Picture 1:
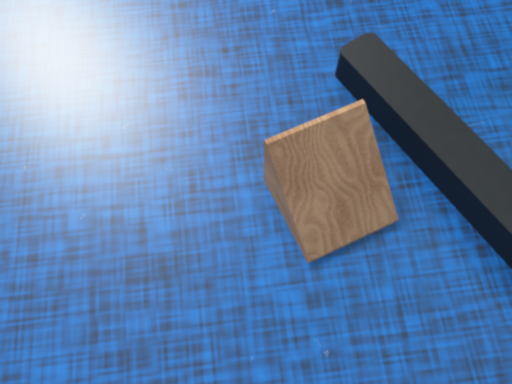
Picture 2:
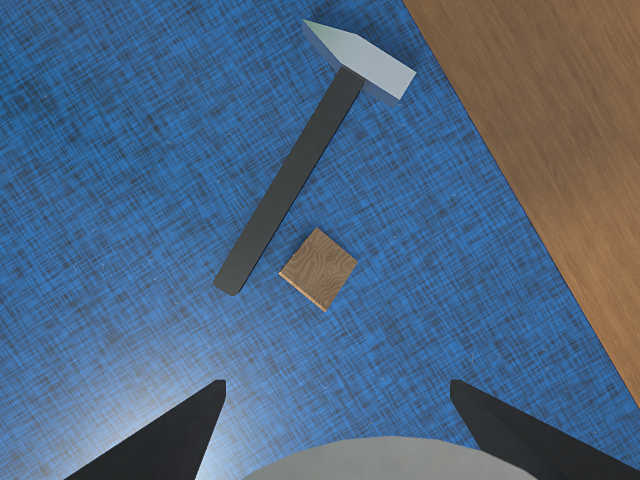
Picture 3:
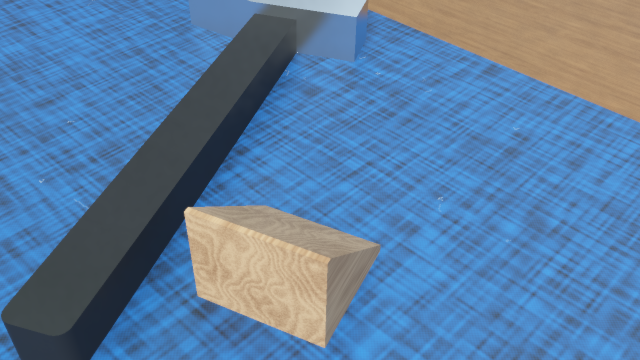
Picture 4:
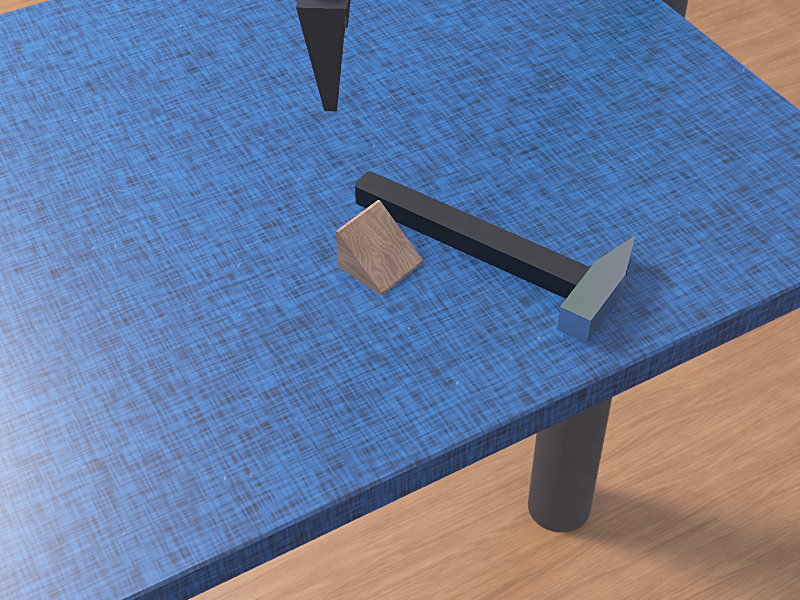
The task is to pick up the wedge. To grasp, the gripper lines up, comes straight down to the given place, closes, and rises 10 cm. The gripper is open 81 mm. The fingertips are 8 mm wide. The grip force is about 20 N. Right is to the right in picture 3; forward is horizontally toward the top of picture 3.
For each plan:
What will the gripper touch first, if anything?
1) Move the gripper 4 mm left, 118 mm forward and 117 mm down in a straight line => Nothing
